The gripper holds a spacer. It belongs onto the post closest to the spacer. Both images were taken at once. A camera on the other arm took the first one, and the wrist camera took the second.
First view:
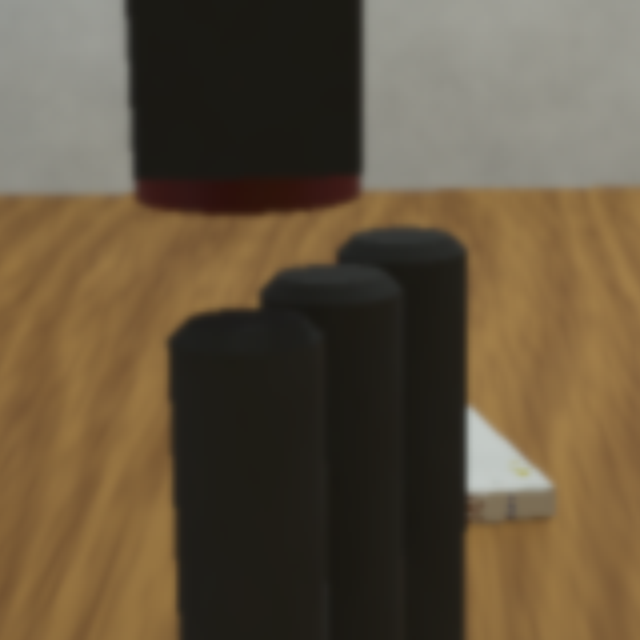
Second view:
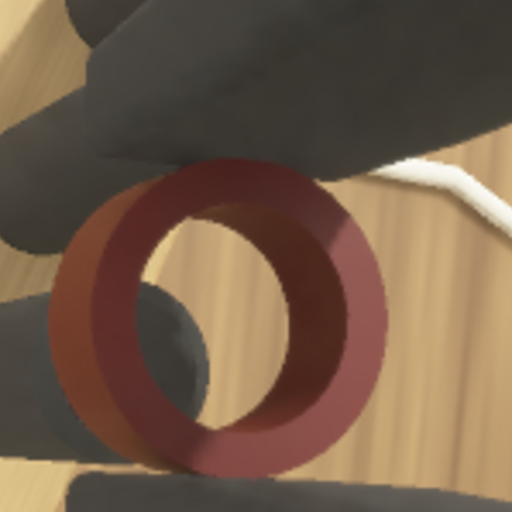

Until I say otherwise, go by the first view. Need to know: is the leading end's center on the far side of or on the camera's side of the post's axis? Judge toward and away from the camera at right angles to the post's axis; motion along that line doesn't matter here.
Far side
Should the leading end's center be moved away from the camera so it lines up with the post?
No
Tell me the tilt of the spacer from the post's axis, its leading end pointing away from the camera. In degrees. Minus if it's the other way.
0
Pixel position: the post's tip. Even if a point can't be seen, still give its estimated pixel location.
[244, 319]
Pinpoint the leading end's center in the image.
[248, 197]
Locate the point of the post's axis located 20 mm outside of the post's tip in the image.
[238, 120]
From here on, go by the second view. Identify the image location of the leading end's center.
[191, 325]
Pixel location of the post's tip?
[129, 370]
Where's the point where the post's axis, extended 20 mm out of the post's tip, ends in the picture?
[219, 363]
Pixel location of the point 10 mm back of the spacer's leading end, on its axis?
[240, 319]
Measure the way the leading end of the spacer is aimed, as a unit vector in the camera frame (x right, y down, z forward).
[-0.38, 0.00, 0.93]
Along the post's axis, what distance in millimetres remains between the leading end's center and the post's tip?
11.9 mm
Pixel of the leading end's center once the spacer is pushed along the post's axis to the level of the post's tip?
[140, 332]
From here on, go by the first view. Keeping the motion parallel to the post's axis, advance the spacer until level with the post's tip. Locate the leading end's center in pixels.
[251, 312]
